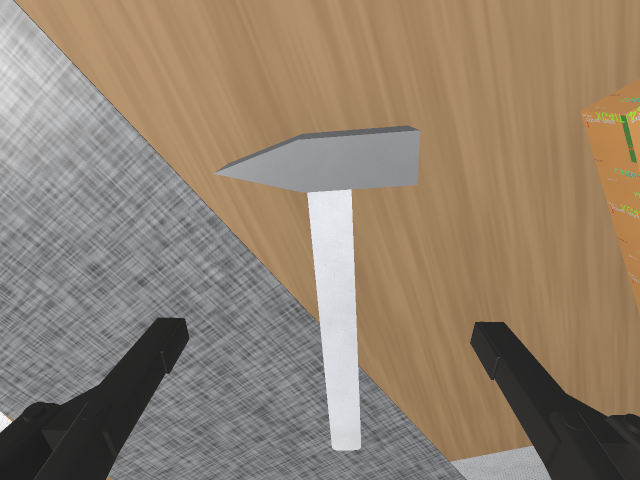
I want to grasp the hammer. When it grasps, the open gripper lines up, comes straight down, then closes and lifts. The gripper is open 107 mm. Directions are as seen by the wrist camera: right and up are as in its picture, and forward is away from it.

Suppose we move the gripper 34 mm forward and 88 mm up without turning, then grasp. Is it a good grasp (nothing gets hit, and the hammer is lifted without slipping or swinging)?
No
